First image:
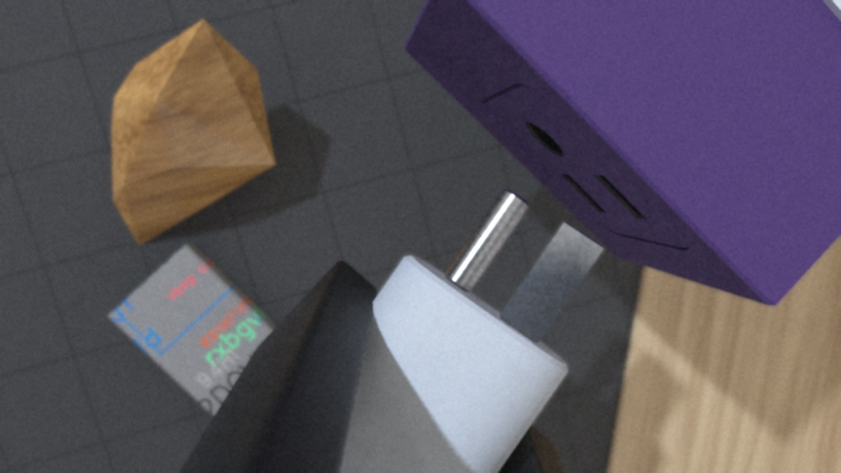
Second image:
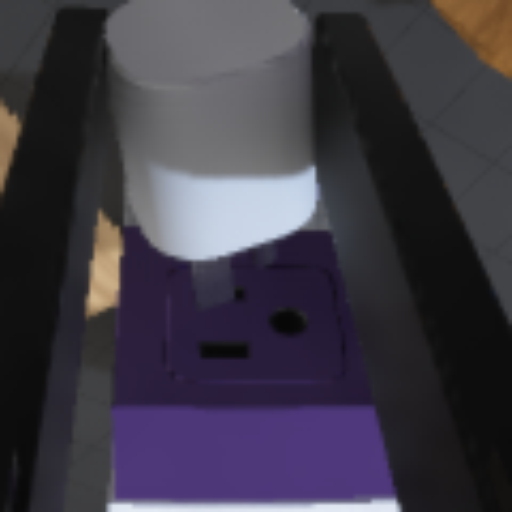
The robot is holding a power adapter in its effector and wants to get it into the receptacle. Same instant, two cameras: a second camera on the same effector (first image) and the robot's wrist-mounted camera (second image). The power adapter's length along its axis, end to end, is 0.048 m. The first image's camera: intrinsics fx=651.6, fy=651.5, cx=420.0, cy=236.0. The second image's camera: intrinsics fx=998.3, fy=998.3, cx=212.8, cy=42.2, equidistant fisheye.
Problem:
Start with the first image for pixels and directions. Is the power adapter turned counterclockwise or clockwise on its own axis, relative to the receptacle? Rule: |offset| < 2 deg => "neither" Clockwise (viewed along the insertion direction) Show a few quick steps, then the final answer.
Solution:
Across its tip, its midline runs from (504, 187) to (598, 249)
Matched to the receptacle, that would run from (506, 186) to (594, 249)
So it's rolled about 19° counterclockwise
So: Counterclockwise
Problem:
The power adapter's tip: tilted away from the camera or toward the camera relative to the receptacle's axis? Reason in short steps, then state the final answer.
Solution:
If it were straight, the power adapter would be seen about 81° from end-on
It's seen about 83° from end-on
Its back end leans 83 - 81 = 2° away from the camera, so its tip points toward the camera
So: Toward
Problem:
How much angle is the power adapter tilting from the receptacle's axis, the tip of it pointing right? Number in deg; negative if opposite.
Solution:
-8
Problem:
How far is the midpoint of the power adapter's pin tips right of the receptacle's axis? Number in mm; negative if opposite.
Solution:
+2.1
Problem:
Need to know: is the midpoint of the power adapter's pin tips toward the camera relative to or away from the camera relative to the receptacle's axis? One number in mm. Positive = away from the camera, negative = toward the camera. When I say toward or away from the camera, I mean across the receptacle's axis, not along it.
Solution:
+7.4
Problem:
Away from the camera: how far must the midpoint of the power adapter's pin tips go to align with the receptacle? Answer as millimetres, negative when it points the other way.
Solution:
-7.4
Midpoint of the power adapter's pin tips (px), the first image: (550, 218)
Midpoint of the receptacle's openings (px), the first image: (574, 169)
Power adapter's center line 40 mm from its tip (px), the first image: (395, 441)
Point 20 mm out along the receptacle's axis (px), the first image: (474, 278)
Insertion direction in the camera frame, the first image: [0.68, -0.74, 0.00]
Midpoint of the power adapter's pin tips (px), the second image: (230, 269)
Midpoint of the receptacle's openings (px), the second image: (253, 321)
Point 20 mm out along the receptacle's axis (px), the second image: (263, 234)
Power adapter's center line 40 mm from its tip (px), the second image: (208, 73)
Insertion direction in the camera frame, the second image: [-0.05, 0.85, 0.53]
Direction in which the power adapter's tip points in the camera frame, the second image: [0.09, 0.84, 0.53]
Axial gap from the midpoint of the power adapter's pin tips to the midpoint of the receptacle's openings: 5.9 mm
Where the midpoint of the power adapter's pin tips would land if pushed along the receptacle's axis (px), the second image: (228, 293)
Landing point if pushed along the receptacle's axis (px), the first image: (578, 188)
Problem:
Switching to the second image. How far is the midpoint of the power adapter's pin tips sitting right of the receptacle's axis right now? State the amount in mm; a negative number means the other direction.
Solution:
-4.8
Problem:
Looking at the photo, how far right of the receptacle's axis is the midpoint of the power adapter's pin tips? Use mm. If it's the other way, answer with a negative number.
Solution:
-4.8
